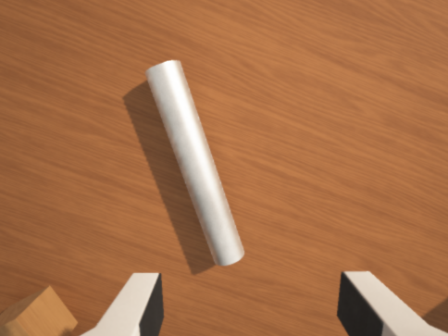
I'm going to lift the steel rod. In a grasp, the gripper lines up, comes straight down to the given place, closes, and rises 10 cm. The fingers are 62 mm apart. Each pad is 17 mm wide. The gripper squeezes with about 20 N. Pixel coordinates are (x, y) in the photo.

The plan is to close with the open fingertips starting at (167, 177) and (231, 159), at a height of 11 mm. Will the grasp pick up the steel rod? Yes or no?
Yes
